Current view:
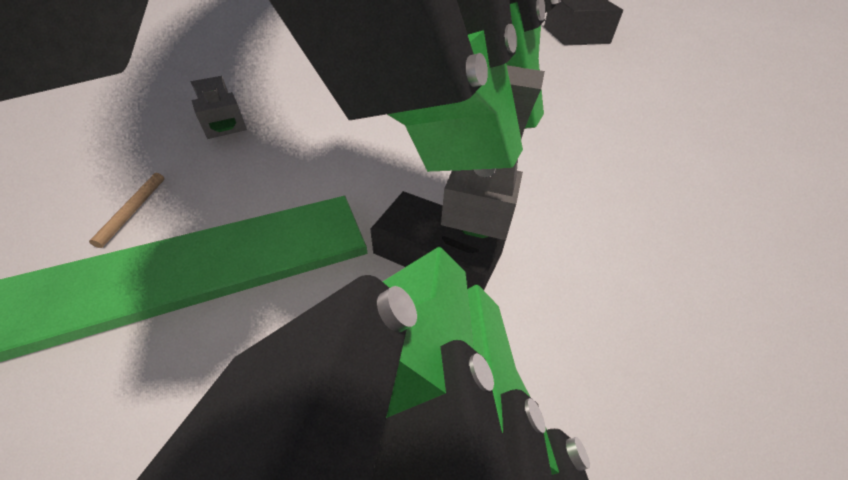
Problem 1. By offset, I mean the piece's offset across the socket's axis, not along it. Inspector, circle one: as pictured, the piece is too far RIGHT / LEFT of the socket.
Right
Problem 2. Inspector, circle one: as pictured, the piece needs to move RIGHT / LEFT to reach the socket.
Left
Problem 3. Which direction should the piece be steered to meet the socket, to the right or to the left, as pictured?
It should be steered to the left.
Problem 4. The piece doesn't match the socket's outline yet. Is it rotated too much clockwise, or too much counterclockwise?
It's rotated too much counterclockwise.
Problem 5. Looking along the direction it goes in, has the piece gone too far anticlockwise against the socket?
Yes
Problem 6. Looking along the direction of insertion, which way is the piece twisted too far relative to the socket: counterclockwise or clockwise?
counterclockwise
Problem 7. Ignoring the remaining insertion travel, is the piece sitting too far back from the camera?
No.
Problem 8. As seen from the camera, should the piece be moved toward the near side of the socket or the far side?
far
